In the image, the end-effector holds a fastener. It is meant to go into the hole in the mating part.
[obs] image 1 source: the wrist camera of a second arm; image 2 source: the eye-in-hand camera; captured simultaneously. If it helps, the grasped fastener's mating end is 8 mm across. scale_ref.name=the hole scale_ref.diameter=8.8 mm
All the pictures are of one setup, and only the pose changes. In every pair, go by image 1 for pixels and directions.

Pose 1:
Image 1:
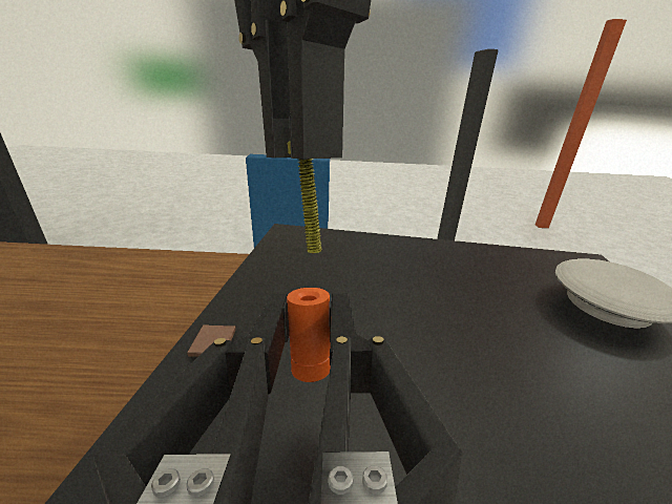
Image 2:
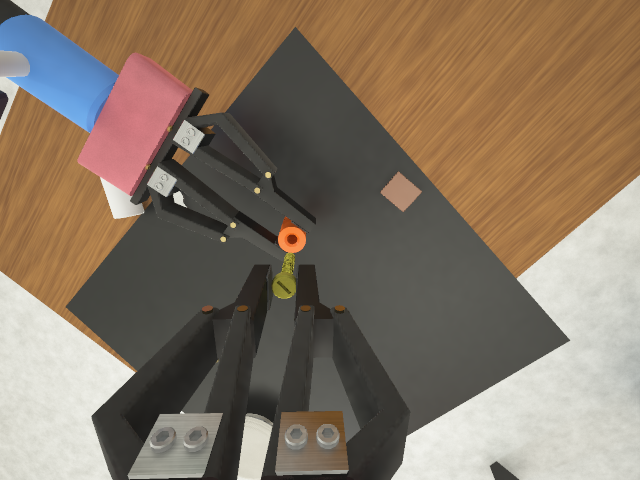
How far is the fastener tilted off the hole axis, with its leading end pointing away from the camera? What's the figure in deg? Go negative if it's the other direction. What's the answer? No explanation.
2.2

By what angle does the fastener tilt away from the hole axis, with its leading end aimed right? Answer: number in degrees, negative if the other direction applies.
3.8

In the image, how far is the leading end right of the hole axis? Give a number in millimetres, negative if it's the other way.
4.1
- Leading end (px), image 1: (314, 251)
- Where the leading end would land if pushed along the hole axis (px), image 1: (315, 293)
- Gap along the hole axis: 24.6 mm

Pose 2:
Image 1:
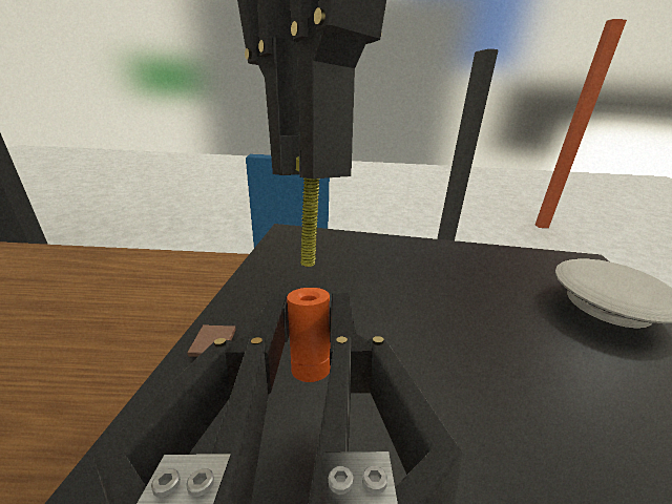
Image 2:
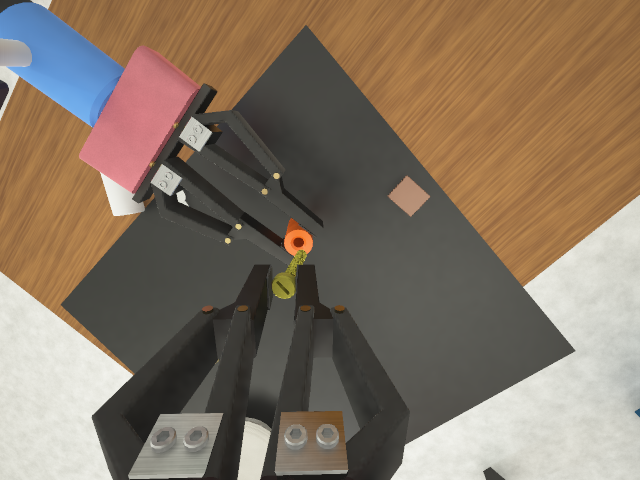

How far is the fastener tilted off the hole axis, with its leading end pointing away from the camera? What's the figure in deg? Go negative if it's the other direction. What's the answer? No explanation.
8.8

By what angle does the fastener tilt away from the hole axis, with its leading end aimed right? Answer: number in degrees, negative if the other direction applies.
-4.1

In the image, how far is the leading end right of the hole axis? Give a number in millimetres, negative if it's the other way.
0.3
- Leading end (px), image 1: (307, 263)
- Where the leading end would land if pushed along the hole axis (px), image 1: (308, 292)
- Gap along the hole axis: 17.3 mm
